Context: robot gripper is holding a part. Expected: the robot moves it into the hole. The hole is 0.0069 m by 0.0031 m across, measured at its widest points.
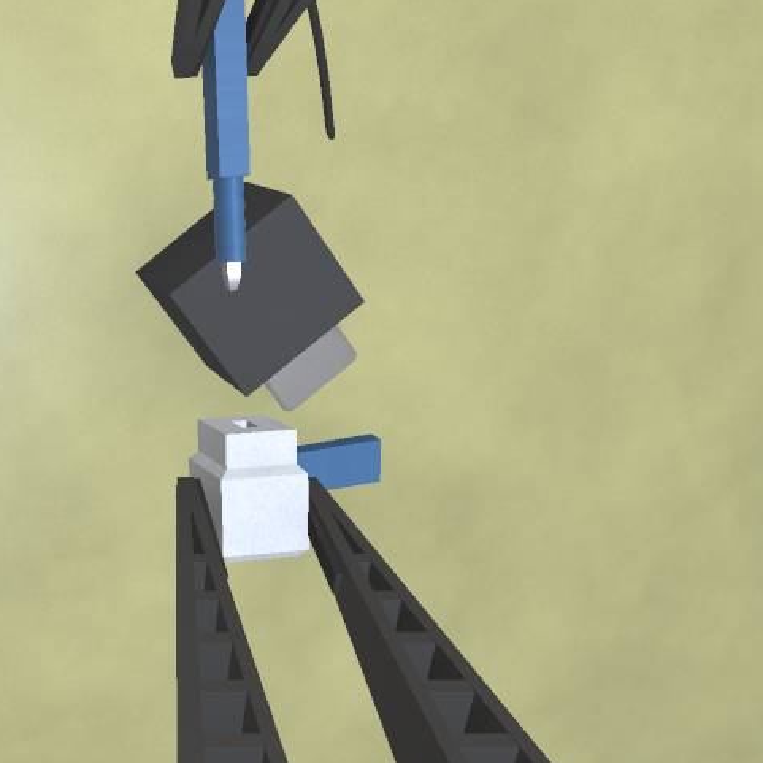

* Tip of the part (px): (232, 290)
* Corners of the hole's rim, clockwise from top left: (231, 421), (246, 420), (259, 426), (243, 427)
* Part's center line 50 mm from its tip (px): (222, 18)
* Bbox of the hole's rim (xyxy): [231, 420, 259, 427]
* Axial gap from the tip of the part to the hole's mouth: 25 mm
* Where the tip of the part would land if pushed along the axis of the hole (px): (234, 422)

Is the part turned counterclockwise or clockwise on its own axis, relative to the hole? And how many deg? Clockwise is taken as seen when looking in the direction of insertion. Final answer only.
Clockwise, 8.2 degrees

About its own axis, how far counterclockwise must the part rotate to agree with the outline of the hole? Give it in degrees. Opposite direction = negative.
8.2

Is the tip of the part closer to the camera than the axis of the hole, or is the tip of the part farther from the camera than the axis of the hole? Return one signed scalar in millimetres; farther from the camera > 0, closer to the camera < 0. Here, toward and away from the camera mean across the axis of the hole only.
2

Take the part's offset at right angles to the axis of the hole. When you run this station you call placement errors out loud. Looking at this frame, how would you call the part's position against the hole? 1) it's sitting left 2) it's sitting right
1

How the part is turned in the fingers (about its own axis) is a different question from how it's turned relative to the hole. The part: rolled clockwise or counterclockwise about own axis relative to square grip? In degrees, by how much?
Clockwise, 8.2 degrees
